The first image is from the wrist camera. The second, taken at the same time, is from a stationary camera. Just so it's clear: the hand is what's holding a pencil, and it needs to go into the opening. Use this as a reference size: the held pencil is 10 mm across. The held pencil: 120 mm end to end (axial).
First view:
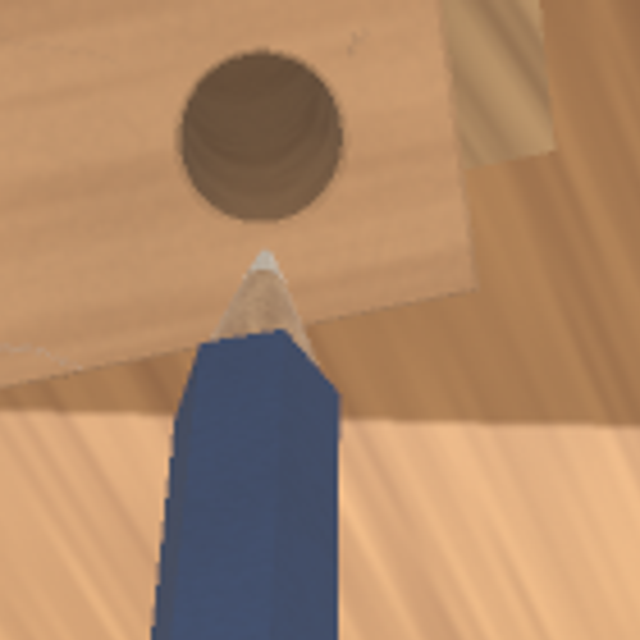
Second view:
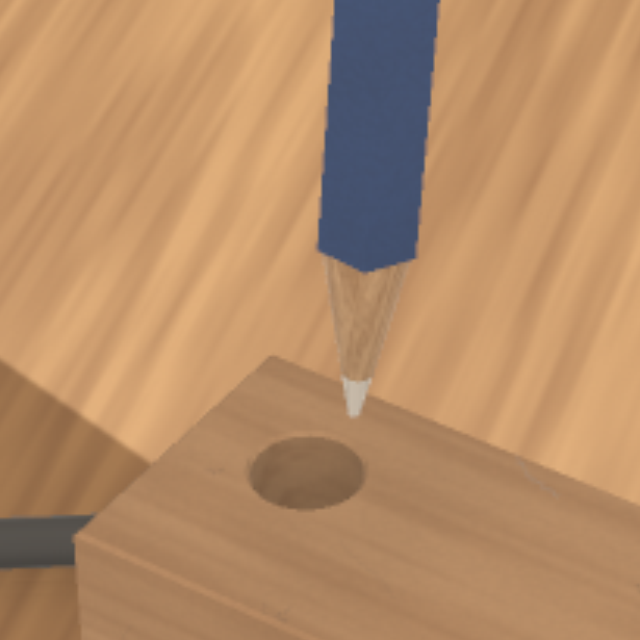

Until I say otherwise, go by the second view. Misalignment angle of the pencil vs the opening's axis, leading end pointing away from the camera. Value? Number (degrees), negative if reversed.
4
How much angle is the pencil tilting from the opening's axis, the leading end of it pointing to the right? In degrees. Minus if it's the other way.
-4
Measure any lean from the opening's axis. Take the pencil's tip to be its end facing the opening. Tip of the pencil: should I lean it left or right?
Right.
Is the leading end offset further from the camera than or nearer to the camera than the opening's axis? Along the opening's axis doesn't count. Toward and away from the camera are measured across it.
Further
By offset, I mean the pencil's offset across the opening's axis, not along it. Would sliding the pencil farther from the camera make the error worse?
Yes
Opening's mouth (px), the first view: [261, 142]
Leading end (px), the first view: [265, 257]
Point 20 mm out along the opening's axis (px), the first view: [286, 271]
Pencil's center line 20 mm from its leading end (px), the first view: [257, 396]
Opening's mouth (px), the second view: [307, 469]
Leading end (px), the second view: [353, 413]
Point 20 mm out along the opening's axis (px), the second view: [302, 295]
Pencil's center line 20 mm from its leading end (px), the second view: [367, 247]
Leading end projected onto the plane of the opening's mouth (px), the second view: [354, 438]
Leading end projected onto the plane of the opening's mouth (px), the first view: [262, 239]
